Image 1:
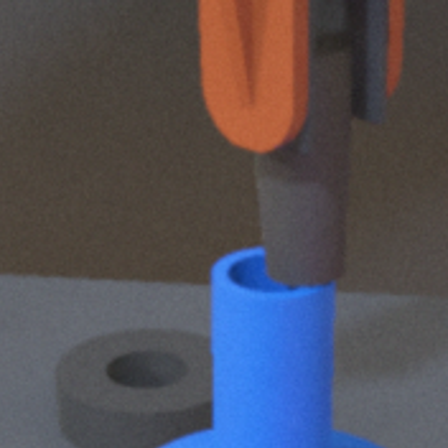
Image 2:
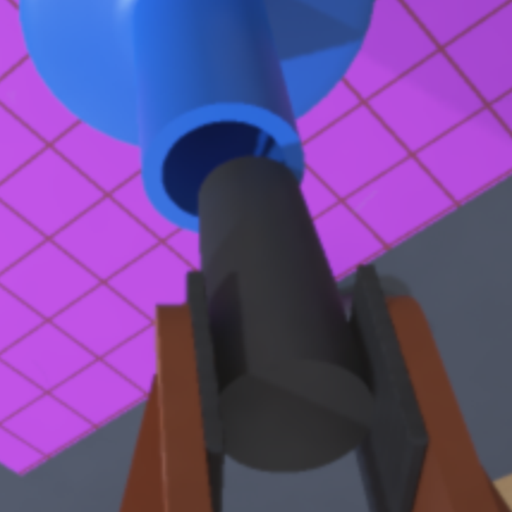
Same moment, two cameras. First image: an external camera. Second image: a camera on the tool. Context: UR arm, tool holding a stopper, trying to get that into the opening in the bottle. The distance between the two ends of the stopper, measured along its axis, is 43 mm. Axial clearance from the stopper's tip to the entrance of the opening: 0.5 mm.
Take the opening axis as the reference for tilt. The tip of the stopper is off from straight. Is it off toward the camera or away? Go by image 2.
away
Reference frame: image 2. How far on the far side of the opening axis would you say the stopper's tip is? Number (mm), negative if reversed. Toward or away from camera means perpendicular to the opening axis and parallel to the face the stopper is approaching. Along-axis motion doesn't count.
5.2
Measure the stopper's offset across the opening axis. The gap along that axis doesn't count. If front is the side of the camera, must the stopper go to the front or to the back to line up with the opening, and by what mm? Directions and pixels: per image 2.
To the front, 5.2 mm.
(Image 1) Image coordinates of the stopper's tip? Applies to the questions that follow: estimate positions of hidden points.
[305, 270]
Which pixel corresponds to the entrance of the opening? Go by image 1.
[273, 272]
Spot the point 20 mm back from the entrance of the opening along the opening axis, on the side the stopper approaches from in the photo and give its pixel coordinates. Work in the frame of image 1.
[273, 170]
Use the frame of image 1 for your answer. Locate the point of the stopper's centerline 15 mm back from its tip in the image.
[303, 194]
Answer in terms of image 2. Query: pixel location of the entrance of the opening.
[223, 172]
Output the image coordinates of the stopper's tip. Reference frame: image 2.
[249, 198]
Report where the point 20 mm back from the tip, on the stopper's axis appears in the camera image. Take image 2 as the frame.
[266, 288]
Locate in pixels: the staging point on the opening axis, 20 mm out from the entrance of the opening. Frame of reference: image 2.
[238, 265]
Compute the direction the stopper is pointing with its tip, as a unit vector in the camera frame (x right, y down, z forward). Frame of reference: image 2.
[0.00, -0.60, 0.80]
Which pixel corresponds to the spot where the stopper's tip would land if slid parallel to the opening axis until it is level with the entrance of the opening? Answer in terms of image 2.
[249, 196]
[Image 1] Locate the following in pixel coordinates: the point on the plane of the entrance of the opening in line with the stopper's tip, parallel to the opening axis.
[305, 273]
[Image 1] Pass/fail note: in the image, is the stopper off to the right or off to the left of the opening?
Off to the right
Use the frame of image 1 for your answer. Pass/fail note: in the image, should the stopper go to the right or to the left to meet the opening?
To the left
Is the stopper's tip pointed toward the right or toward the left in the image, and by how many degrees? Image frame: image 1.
Toward the right, 2°
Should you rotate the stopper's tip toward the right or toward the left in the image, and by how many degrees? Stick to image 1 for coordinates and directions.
Toward the left, 2°
